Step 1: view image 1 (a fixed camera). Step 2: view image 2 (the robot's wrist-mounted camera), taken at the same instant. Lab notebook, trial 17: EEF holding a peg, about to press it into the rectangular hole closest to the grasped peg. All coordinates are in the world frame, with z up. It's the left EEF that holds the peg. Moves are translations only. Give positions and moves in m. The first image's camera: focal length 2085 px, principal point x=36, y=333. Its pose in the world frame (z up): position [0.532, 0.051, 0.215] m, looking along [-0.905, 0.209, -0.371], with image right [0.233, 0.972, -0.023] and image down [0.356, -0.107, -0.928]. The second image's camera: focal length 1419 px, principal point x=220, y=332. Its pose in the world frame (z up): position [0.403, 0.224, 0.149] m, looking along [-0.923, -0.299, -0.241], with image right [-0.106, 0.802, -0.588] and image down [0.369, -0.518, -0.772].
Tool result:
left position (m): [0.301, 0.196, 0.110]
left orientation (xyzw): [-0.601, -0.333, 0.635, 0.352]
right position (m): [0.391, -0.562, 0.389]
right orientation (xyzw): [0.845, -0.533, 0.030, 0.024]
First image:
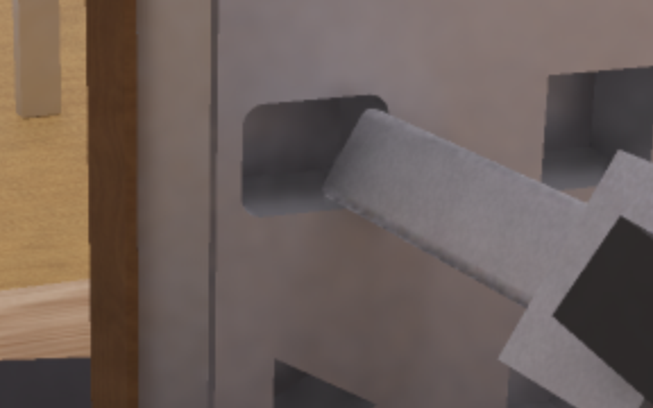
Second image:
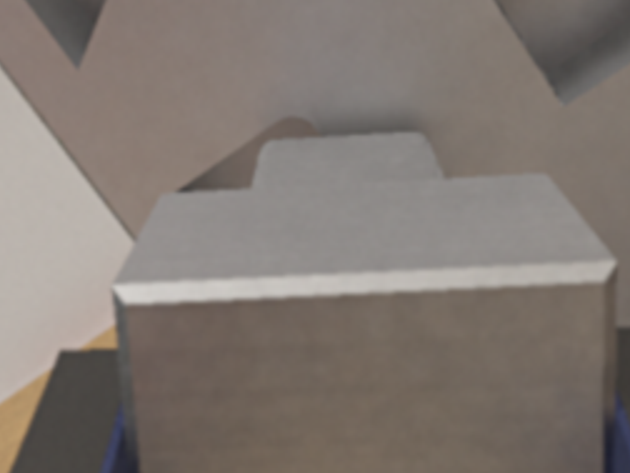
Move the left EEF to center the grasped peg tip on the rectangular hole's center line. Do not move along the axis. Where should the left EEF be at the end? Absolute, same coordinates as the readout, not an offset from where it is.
[0.301, 0.184, 0.113]
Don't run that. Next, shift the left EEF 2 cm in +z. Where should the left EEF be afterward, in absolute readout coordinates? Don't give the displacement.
[0.301, 0.196, 0.130]
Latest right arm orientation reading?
[0.845, -0.533, 0.030, 0.024]
